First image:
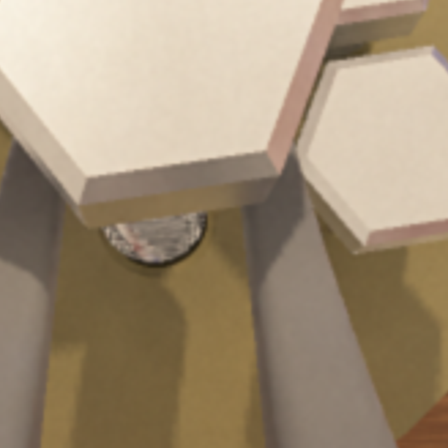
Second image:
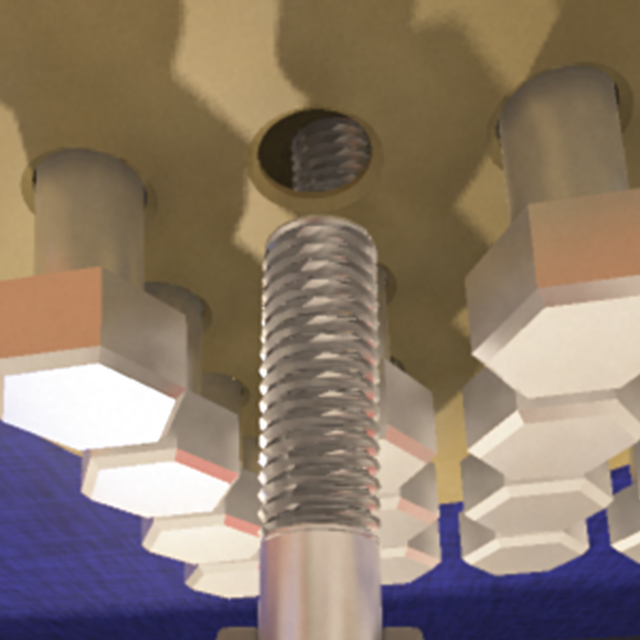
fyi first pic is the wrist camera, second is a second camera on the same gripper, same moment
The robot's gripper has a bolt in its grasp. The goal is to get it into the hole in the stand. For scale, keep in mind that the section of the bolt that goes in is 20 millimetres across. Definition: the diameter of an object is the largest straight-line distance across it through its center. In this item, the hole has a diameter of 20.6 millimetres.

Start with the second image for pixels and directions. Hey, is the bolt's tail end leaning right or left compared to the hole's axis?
left

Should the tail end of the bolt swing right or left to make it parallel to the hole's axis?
right

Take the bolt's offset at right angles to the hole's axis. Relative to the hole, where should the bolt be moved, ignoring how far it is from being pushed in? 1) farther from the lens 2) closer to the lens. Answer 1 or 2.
1

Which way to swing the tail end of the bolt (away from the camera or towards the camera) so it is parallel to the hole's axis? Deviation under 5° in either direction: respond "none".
none

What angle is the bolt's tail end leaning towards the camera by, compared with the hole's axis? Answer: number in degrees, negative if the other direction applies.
-1.4
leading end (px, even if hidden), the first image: (152, 209)
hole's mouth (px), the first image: (157, 216)
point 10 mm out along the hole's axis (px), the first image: (155, 209)
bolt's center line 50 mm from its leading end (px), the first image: (152, 151)
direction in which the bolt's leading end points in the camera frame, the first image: [0.00, 0.26, 0.97]
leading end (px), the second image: (320, 250)
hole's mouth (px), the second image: (315, 163)
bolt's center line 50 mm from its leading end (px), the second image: (320, 527)
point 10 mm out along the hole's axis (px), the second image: (317, 212)
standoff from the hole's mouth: 19 mm
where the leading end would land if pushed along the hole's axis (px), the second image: (315, 158)
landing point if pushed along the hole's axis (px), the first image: (157, 222)

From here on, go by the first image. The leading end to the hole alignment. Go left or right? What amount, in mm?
0 mm
